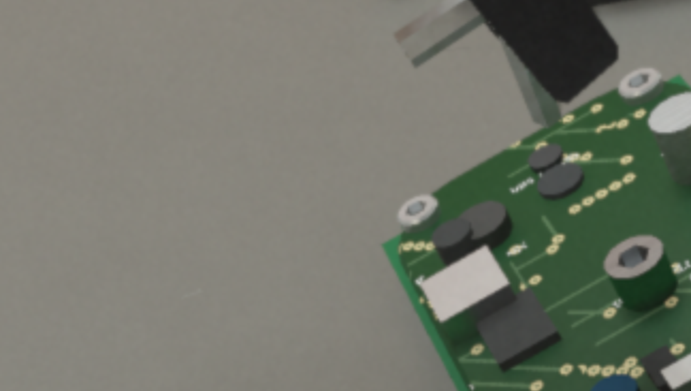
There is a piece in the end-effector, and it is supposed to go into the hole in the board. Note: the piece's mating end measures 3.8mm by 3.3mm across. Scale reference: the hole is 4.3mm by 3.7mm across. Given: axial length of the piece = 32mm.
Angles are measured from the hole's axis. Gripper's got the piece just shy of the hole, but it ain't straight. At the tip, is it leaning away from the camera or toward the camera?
Away
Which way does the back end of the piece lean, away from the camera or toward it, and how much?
Toward the camera, 35 degrees.
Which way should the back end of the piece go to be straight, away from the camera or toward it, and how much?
Away from the camera, 35 degrees.
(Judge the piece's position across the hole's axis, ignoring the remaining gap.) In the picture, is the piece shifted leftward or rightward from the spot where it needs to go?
It's shifted leftward.
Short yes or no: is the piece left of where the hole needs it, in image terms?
Yes
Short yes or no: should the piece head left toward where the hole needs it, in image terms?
No
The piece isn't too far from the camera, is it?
No, it isn't.
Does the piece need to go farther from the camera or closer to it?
Farther from the camera, by 1 mm.
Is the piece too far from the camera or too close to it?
Too close to the camera, by 1 mm.
